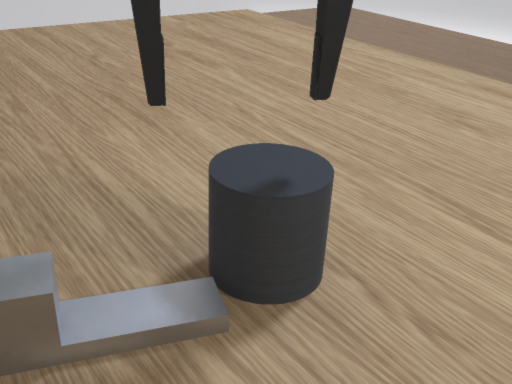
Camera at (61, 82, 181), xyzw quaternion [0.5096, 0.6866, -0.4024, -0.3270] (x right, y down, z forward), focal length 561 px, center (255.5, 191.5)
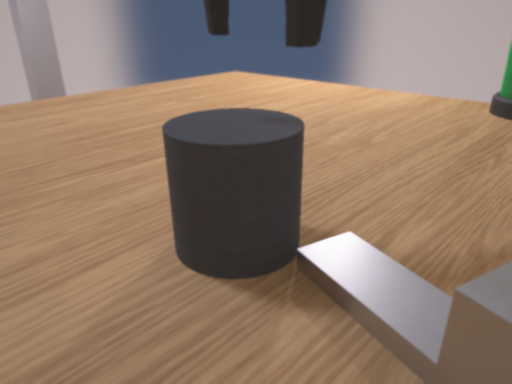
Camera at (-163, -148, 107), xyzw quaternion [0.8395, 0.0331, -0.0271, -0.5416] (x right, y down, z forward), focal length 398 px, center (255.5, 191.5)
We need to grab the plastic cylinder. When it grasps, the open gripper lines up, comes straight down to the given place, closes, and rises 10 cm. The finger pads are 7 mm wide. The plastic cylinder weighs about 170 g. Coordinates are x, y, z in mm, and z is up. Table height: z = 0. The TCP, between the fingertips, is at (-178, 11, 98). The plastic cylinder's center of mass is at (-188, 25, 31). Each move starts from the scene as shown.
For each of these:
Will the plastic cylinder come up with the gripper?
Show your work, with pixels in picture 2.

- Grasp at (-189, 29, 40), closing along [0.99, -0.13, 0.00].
Open fingertips: (168, 161) and (307, 171)
Their height above the table: 40 mm
Way in: clear.
The fingers overlap it by 22 mm from their tips.
Width at the pads: 62 mm
Once gripped, the pads press on it head-on.
Weight: about 170 g
Center of mass: (235, 186), 4 mm horizontally from the middle of where it's gripped
The pads can hold that.
Answer: Yes.

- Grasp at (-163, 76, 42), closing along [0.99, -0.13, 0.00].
Open fingertips: (231, 131) and (350, 137)
Their height above the table: 42 mm
Way in: clear.
Between the pads: nothing. They close 19 mm to the side of it.
Answer: No.
